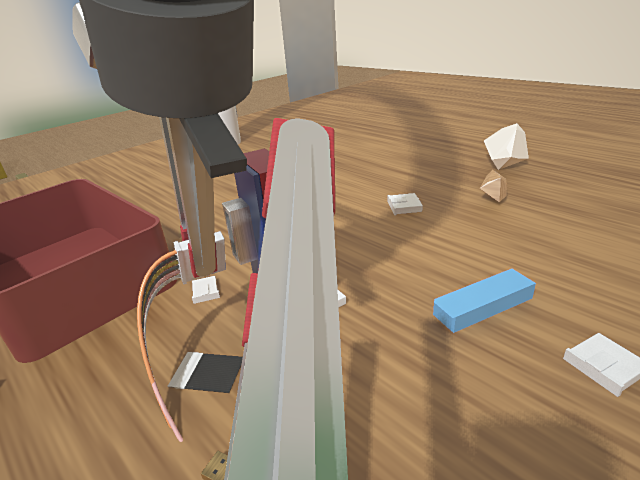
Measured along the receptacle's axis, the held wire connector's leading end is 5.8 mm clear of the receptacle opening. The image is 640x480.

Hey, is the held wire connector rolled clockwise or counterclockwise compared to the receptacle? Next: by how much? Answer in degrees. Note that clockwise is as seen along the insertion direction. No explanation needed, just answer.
Clockwise, 19°

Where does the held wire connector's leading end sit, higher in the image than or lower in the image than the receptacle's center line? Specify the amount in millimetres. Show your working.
Leading end at (223, 251), receptacle at (231, 234)
Gap along the axis ≈ 5.8 mm
Pushed straight in, it lands at (232, 248)
Its miss has a component of 13.4 px down in the image
Scale that way ≈ 1.7 px/mm
Offset = 13.4 / 1.7 = 7.9 mm
Answer: Lower, 7.9 mm

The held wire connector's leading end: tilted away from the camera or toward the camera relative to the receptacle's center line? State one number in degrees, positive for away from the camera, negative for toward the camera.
1

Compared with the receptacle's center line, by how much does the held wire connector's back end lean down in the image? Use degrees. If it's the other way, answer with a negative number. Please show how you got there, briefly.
Leading end at (223, 251)
20 mm back along its center line: (189, 260)
If it were straight, that would be at (190, 261)
The difference has a component of 1.0 px up in the image
At about 1.74 px/mm, that's 1.0 / 1.74 = 0.6 mm
Its back end leans asin(0.6 / 20) = 2° that way, so its leading end points down in the image
Answer: -2

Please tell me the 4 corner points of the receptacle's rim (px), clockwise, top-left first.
(224, 210), (228, 214), (237, 258), (233, 252)

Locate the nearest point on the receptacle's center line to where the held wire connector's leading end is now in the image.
(221, 237)
